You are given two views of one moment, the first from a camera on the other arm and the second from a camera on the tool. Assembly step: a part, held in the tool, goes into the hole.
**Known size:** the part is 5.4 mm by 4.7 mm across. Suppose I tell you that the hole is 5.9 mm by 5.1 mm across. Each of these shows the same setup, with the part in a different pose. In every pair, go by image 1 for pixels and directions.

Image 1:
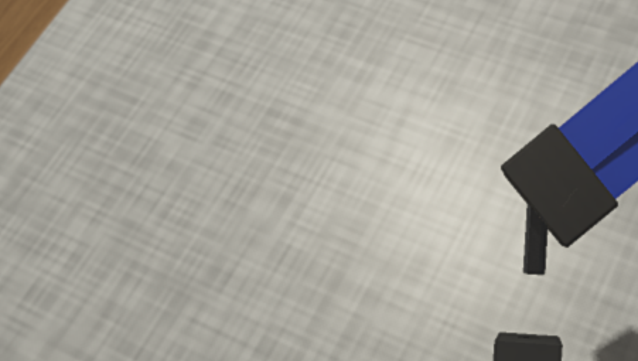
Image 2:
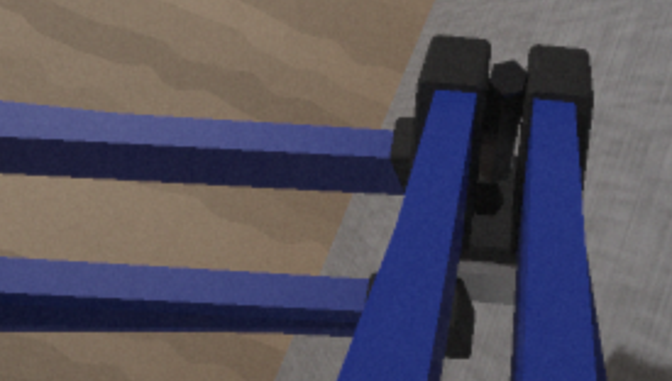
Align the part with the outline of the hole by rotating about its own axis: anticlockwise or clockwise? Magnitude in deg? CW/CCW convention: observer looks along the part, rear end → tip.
clockwise, 21°

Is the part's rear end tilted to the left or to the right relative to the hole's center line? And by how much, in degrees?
left, 1°

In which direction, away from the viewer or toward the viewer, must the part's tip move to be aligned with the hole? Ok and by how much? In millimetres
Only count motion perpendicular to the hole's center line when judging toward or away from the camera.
0 mm

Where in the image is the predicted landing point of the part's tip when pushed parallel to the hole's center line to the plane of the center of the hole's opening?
(529, 337)

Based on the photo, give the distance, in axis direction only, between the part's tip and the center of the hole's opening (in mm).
15 mm

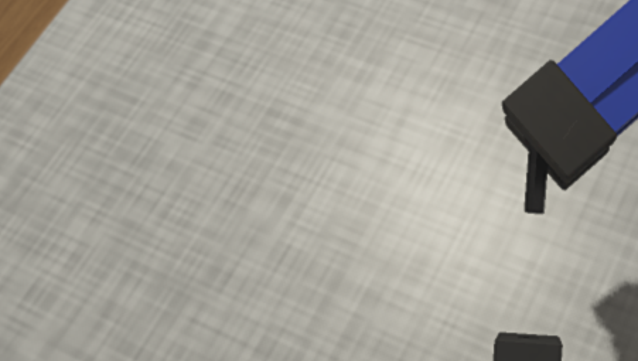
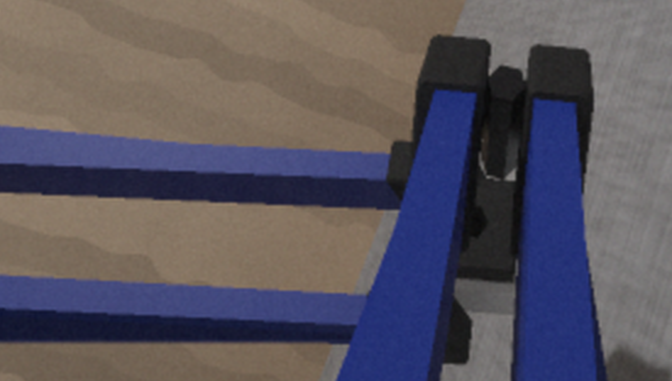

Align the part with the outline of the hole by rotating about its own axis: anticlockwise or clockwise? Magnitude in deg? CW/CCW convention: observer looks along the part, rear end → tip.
anticlockwise, 9°

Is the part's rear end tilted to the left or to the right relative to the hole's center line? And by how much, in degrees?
0°

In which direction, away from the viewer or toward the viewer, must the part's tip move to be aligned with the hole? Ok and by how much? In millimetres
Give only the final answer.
toward, 4 mm

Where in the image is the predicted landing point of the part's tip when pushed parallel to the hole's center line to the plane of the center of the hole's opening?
(525, 335)

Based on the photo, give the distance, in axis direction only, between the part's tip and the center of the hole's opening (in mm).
29 mm

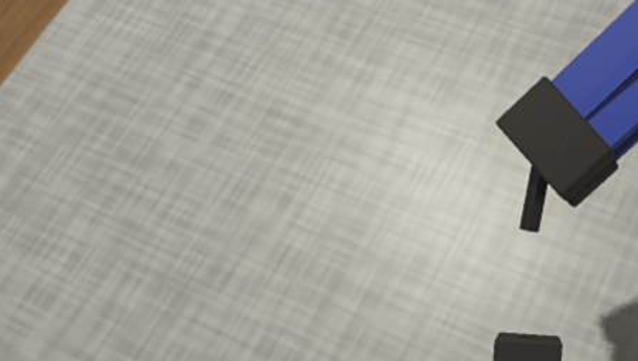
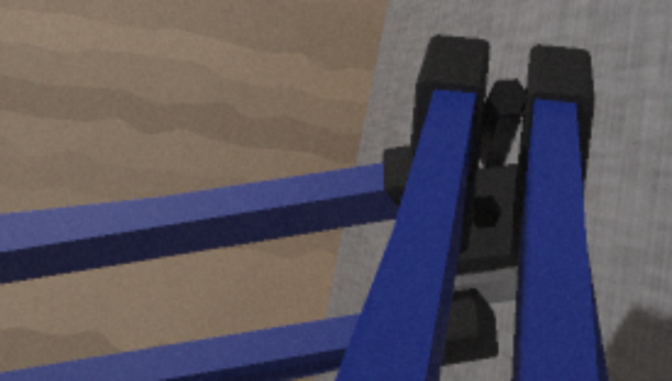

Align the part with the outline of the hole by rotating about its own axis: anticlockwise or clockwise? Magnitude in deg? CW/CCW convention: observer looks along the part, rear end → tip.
anticlockwise, 1°

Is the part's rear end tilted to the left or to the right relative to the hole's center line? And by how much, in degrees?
right, 7°

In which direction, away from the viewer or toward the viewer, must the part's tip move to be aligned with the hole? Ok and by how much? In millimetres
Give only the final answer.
toward, 1 mm

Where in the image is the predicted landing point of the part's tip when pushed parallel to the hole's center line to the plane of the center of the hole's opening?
(521, 336)

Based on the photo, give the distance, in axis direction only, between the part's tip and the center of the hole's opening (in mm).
25 mm

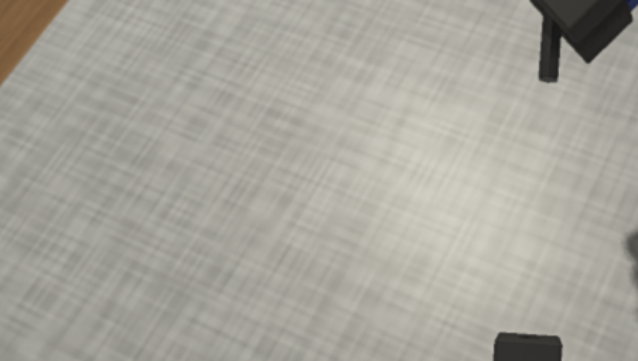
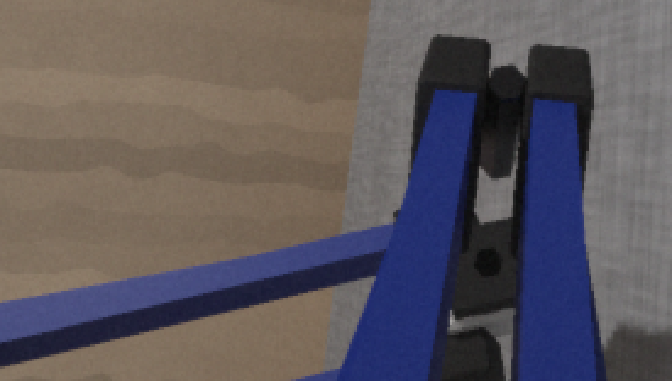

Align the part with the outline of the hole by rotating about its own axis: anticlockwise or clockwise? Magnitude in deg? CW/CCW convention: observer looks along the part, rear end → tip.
0°

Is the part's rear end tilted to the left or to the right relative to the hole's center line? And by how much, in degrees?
0°

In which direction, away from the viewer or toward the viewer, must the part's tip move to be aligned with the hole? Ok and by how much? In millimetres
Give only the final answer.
0 mm

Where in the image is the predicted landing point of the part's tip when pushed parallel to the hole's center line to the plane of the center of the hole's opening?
(528, 337)

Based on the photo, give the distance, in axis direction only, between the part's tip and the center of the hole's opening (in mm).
60 mm
